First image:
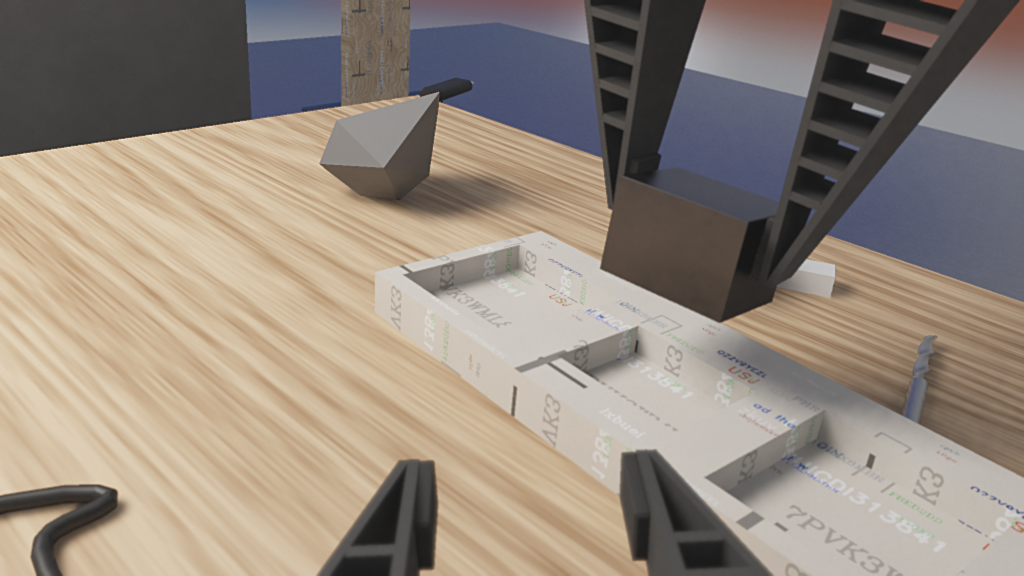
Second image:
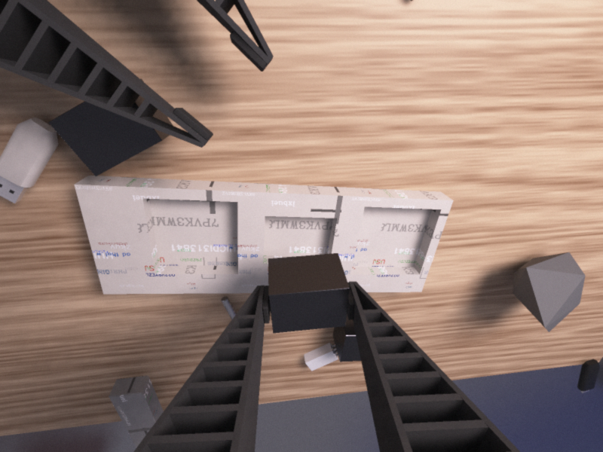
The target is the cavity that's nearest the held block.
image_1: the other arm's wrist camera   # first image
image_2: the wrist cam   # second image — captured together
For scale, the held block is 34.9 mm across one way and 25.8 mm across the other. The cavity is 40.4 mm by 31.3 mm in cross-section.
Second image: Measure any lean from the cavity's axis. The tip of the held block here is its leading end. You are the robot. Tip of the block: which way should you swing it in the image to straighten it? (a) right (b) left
b
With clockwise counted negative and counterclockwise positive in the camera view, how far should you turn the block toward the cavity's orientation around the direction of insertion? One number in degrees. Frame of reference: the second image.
-7.0°
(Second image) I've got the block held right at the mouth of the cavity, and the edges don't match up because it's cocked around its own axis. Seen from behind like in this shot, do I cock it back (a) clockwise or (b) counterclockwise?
a
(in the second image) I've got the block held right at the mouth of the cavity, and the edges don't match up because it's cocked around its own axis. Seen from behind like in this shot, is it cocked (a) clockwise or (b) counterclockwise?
b
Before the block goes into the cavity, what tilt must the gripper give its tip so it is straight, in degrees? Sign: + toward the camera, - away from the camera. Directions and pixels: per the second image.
-5.7°
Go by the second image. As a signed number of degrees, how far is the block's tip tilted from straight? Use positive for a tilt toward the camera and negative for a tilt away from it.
+5.7°
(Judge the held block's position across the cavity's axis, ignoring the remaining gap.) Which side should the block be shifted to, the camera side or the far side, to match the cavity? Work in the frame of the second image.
The camera side, 6 mm.
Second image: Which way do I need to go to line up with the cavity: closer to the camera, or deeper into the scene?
Closer to the camera.
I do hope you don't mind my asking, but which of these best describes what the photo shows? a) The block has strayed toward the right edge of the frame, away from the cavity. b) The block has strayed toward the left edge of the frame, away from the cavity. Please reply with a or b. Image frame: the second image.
b
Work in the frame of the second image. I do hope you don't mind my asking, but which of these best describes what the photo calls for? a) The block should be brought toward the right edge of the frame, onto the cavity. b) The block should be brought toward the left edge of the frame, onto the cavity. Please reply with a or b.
a
